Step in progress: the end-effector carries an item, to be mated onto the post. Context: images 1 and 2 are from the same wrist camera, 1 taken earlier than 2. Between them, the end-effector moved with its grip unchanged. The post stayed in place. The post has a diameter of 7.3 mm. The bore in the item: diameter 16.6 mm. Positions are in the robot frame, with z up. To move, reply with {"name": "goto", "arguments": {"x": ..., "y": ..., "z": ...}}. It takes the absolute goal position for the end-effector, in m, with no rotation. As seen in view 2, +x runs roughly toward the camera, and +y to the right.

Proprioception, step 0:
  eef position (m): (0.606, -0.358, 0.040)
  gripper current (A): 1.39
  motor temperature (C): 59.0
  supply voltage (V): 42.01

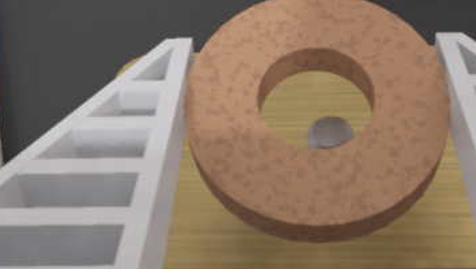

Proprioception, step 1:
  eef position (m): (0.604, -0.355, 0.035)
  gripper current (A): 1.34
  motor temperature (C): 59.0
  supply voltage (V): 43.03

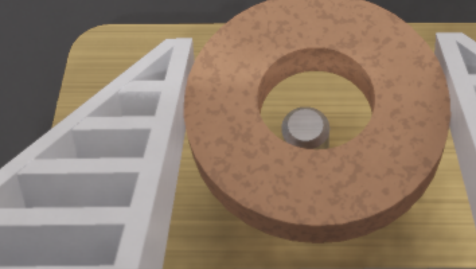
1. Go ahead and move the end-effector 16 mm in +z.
{"name": "goto", "arguments": {"x": 0.604, "y": -0.355, "z": 0.051}}
